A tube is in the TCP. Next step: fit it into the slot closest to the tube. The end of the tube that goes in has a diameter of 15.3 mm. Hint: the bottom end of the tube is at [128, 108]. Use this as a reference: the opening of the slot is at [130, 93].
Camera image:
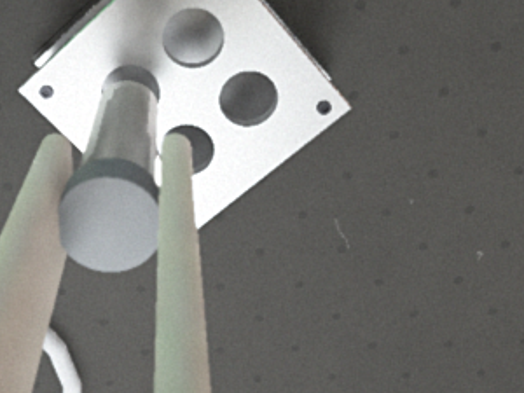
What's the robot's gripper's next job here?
It's lined up and straight, so guide it straight in.
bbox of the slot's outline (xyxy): [100, 64, 160, 121]
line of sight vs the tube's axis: 20°
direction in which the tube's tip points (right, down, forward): [0.00, -0.39, 0.92]
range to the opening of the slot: 17.9 cm
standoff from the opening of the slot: 11.2 mm
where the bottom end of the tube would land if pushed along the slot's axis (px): [130, 94]
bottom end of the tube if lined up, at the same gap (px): [128, 108]
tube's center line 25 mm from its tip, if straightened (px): [121, 148]
